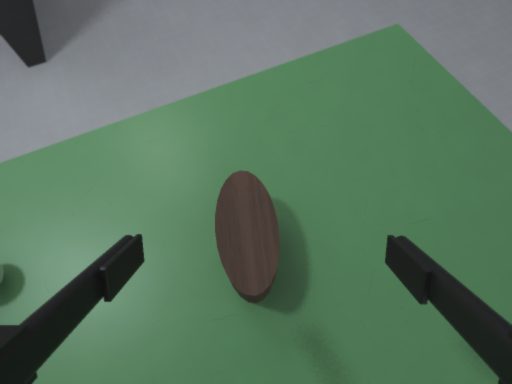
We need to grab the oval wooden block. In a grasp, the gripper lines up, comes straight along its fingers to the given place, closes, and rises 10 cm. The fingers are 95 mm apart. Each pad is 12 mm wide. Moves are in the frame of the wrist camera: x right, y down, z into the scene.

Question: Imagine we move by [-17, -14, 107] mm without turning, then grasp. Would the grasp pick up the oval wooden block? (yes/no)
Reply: yes

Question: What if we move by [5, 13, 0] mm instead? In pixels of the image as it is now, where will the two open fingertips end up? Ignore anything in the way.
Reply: [156, 281] and [398, 282]

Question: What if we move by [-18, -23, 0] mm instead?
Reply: [97, 189] and [338, 189]
